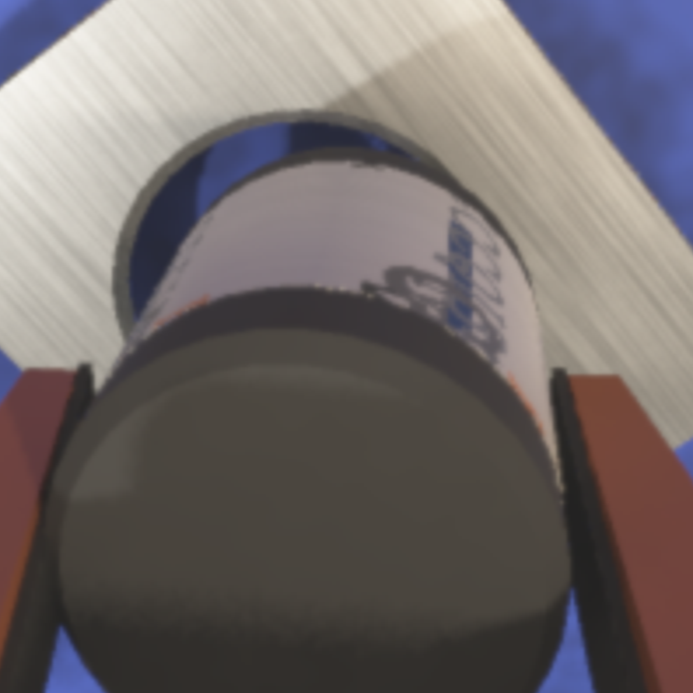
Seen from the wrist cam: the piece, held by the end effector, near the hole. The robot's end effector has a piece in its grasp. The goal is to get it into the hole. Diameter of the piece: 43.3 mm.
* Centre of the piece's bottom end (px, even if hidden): (352, 314)
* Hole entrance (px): (303, 290)
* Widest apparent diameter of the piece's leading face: 330 px
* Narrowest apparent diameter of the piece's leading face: 300 px
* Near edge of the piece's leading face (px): (353, 158)
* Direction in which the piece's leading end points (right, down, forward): [0.13, -0.23, 0.96]
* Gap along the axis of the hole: 11.5 mm
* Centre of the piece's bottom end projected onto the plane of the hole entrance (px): (350, 270)
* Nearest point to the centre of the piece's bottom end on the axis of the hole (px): (301, 335)
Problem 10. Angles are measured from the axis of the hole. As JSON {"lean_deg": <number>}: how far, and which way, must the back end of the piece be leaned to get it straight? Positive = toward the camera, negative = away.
{"lean_deg": -3}
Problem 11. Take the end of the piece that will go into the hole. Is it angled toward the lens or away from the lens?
Away from the lens
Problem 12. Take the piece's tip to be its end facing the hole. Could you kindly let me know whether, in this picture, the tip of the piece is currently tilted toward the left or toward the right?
The tip is tilted toward the right.
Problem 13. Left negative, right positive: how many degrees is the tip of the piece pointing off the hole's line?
6°
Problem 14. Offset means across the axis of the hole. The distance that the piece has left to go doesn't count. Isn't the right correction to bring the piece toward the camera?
No
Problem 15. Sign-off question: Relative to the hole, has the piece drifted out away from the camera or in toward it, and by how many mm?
In toward the camera, 2.8 mm
